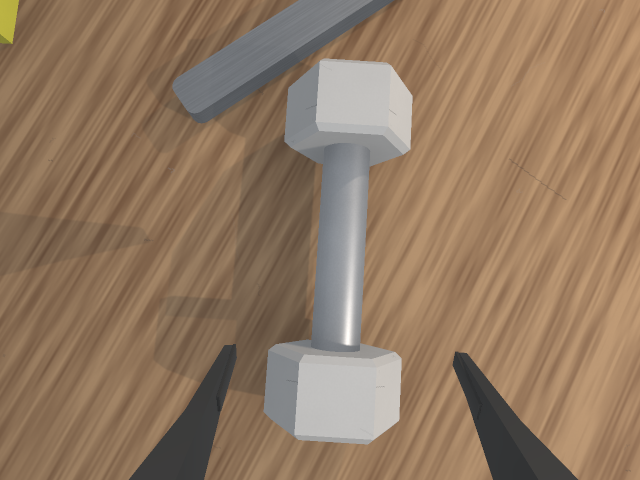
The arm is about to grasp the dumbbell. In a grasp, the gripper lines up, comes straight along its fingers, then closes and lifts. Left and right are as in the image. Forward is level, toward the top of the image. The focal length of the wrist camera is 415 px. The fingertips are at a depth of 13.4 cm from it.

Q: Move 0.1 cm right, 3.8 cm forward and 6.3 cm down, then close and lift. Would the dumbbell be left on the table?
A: Yes

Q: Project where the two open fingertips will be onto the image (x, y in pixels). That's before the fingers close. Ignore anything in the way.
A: (265, 251) and (410, 256)

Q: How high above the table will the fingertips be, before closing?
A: 3.7 cm

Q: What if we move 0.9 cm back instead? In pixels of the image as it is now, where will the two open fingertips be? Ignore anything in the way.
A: (235, 378) and (454, 385)

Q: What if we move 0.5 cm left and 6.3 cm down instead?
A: (252, 330) and (400, 335)

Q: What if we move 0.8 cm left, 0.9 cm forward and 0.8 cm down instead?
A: (217, 319) and (421, 326)

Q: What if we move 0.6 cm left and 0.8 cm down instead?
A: (223, 347) and (428, 354)
